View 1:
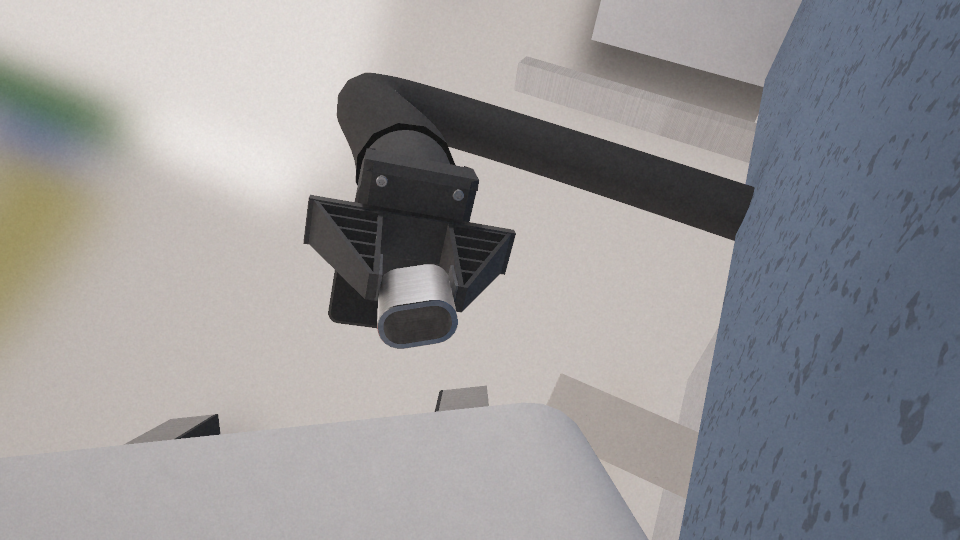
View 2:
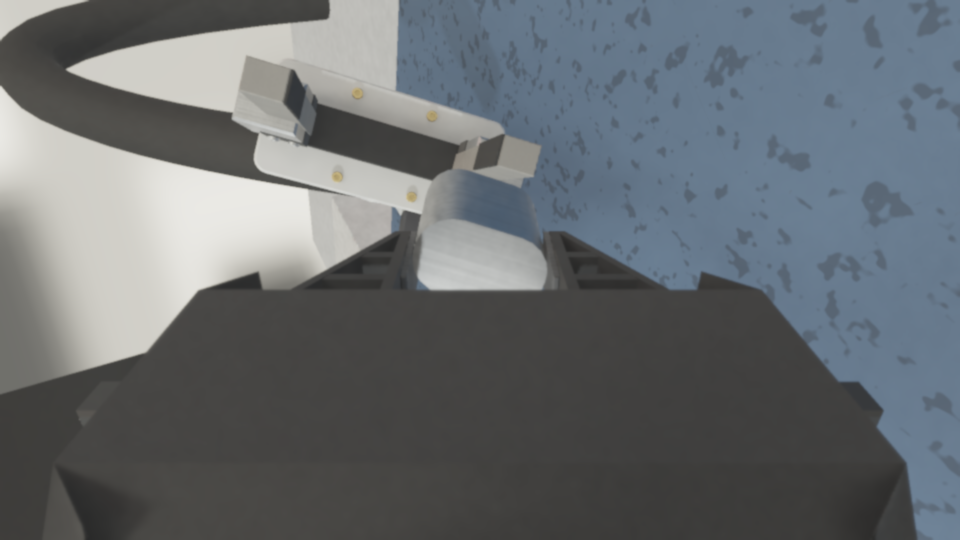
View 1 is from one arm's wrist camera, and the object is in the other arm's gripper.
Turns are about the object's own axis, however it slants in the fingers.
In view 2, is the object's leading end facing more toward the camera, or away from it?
Away

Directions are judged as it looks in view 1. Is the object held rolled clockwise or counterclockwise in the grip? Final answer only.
Counterclockwise
